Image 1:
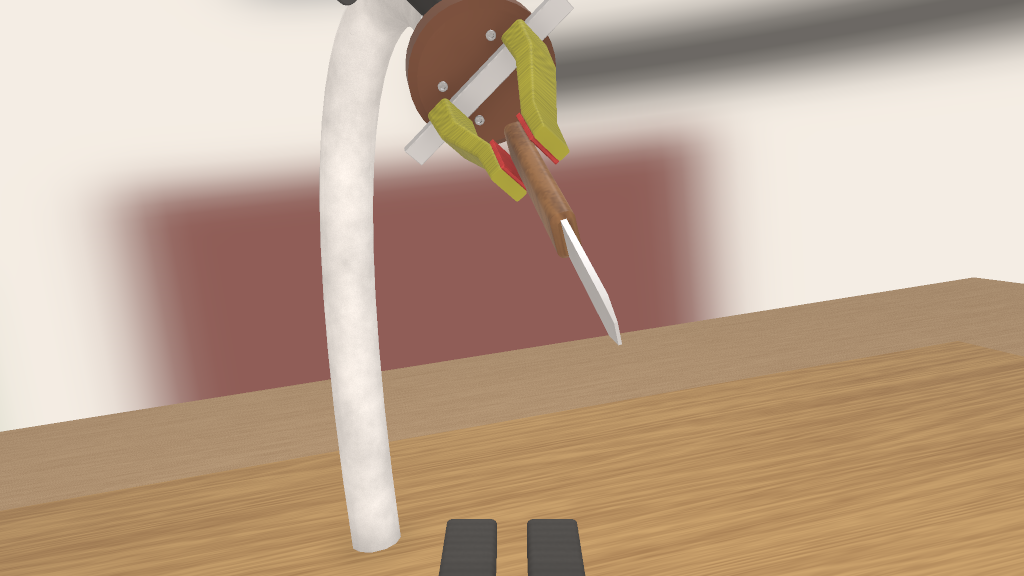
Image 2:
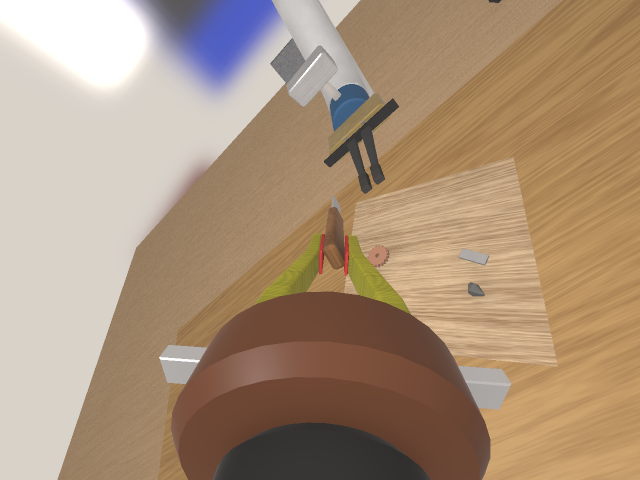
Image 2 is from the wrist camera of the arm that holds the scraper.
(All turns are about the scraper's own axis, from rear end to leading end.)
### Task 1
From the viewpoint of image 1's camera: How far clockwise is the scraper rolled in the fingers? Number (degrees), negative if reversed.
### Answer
29

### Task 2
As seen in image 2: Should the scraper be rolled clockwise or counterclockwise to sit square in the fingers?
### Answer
Clockwise

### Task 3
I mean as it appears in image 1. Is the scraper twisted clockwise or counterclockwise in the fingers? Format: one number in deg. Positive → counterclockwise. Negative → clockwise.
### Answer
-29

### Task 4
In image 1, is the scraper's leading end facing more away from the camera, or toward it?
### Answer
Toward

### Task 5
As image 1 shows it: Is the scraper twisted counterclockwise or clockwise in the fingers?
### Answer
Clockwise
